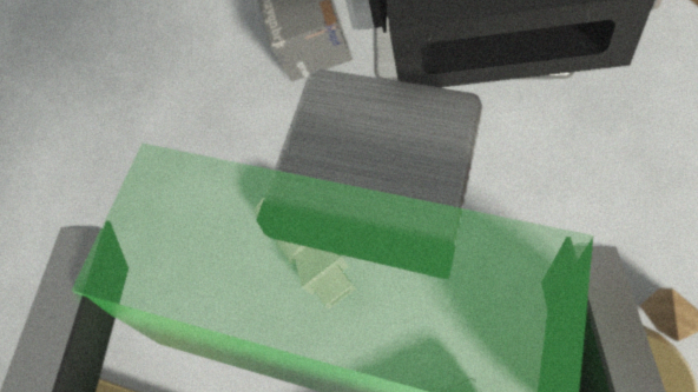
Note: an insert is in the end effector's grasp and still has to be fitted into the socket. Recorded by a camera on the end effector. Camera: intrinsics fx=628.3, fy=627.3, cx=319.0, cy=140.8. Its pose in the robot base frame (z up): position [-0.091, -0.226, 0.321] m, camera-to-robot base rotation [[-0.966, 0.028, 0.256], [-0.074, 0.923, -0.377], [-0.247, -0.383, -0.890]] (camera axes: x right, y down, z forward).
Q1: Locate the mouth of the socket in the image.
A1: (514, 48)
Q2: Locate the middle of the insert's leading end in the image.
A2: (394, 93)
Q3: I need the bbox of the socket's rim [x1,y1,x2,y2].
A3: [420, 18, 617, 75]
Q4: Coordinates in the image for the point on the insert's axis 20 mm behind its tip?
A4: (363, 204)
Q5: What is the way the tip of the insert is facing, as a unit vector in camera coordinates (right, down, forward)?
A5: [0.28, -0.85, 0.45]
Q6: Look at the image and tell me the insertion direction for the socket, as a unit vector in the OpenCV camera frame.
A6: [-0.01, -0.87, 0.49]
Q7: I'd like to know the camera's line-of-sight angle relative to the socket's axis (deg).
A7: 54°
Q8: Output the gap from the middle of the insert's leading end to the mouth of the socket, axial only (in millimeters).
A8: 4.0 mm
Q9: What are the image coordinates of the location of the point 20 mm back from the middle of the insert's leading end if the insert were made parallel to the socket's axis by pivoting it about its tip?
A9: (403, 207)
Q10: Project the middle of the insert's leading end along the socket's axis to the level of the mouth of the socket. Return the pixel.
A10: (393, 73)
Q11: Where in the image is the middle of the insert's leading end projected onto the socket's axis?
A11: (518, 69)
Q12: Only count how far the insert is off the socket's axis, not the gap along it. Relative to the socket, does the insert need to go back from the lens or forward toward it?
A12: Forward toward the lens, 1.6 mm.
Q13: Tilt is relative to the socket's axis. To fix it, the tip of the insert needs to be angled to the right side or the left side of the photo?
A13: It needs to be angled to the left side.
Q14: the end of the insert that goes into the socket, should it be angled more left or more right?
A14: left
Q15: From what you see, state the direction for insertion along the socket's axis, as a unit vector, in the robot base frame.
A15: [0.11, -0.99, -0.10]
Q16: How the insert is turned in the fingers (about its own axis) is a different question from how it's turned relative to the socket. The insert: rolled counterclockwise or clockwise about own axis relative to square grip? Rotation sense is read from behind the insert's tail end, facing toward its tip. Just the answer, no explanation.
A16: Counterclockwise
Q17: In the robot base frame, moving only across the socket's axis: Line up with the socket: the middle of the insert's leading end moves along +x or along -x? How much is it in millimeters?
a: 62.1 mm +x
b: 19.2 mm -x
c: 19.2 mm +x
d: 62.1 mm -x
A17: b
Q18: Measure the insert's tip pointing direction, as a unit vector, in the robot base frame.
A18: [-0.18, -0.97, -0.14]
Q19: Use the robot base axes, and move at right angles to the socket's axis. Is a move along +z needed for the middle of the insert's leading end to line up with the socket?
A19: Yes
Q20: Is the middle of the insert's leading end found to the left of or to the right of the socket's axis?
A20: Left
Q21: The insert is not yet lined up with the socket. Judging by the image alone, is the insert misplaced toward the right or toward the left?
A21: Toward the left
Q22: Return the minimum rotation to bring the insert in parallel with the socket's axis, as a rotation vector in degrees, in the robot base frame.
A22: [-3, -2, 16]
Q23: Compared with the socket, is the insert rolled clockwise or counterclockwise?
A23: Clockwise
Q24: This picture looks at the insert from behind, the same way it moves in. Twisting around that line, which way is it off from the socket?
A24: Clockwise.
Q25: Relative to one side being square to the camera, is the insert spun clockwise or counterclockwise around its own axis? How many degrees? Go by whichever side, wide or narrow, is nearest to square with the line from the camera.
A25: Counterclockwise, 11°
